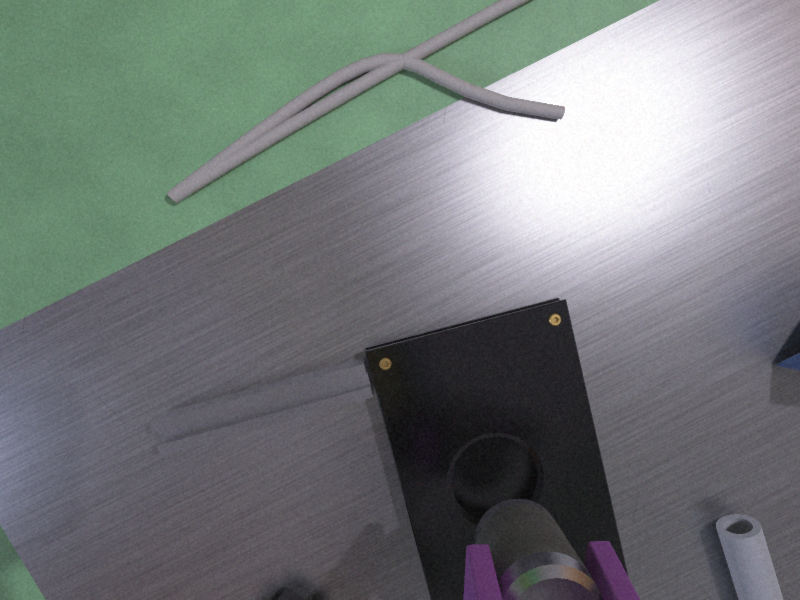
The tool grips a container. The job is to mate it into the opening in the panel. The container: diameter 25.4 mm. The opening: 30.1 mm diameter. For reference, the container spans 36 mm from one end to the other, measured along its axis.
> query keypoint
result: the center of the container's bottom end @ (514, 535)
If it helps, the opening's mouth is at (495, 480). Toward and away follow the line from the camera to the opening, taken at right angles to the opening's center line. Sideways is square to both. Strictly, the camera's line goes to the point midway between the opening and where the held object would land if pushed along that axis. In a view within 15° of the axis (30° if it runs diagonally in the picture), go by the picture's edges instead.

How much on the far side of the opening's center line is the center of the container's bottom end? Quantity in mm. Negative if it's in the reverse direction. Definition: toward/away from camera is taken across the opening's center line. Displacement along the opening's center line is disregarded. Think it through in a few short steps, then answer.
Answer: Leading end at (514, 535), opening at (495, 480)
Gap along the axis ≈ 19.9 mm
Pushed straight in, it lands at (499, 504)
Its miss has a component of 22.5 px farther from the camera
Scale that way ≈ 2.8 px/mm
Offset = 22.5 / 2.8 = 8.0 mm
Final answer: 8.0
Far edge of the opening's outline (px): (514, 517)
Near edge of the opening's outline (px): (476, 442)
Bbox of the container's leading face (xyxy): [480, 502, 549, 569]
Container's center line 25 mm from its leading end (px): (540, 590)
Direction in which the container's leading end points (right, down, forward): [-0.03, -0.08, 1.00]
